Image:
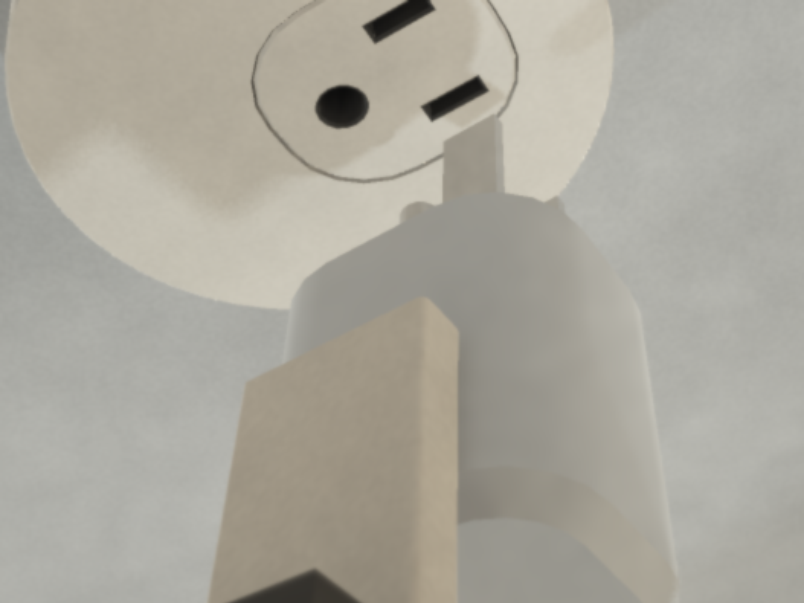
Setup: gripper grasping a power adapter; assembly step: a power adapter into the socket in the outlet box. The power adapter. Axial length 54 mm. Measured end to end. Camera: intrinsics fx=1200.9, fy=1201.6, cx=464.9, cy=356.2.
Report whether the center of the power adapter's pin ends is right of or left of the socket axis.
right
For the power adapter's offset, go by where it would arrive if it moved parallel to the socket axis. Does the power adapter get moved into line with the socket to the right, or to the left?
left
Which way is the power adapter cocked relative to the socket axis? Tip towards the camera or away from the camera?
away
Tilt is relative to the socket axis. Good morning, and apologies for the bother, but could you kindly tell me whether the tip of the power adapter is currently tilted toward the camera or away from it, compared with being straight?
Away
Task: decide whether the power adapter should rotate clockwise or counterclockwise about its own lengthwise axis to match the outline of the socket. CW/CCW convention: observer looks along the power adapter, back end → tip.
clockwise
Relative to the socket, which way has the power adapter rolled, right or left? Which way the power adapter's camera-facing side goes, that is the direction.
left
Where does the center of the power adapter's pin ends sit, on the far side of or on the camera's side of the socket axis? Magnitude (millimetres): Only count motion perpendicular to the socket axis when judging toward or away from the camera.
far side, 8 mm
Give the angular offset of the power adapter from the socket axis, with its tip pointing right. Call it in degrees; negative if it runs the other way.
9.1
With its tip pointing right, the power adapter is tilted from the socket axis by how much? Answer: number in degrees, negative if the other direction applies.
9.1
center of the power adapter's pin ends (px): (465, 192)
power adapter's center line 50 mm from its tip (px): (465, 583)
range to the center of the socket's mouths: 13.6 cm
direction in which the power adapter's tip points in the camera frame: [0.00, -0.72, 0.69]
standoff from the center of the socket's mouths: 12 mm
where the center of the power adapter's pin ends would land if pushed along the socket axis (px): (447, 124)
